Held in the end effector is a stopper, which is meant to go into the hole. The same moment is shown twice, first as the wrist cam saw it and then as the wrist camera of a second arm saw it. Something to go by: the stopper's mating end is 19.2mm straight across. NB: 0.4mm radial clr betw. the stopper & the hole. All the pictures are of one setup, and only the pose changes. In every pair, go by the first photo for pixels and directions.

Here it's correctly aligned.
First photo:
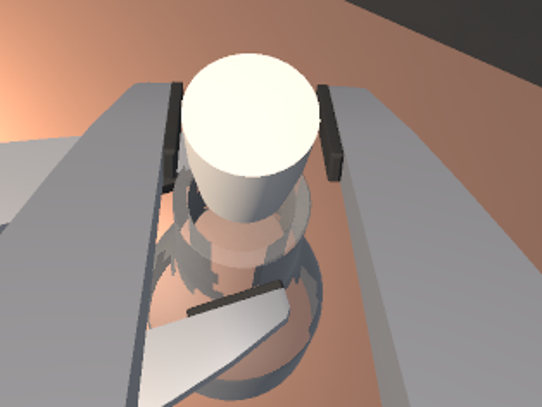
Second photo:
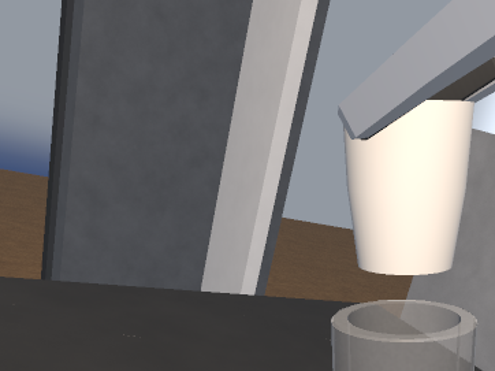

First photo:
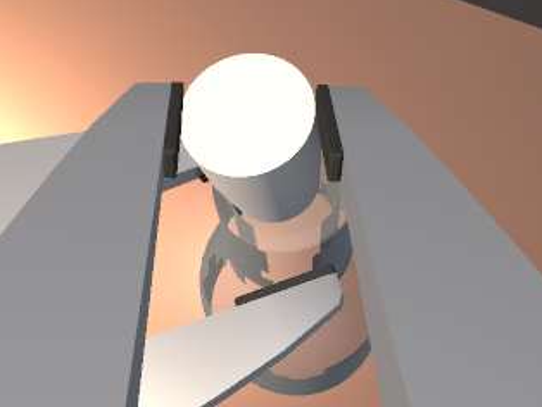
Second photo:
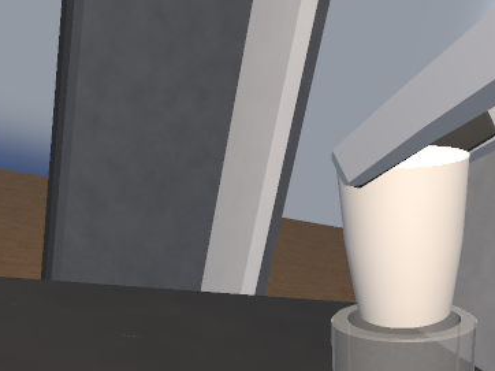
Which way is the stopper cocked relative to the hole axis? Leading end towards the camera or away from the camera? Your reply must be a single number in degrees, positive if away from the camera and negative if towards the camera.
-1
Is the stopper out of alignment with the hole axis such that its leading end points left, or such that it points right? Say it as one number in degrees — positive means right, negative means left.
7
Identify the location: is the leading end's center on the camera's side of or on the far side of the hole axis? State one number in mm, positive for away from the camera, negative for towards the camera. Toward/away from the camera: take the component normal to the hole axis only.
-0.4
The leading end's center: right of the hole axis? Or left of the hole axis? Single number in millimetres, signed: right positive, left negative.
-1.7
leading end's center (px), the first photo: [274, 179]
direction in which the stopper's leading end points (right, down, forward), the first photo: [0.23, 0.48, 0.85]
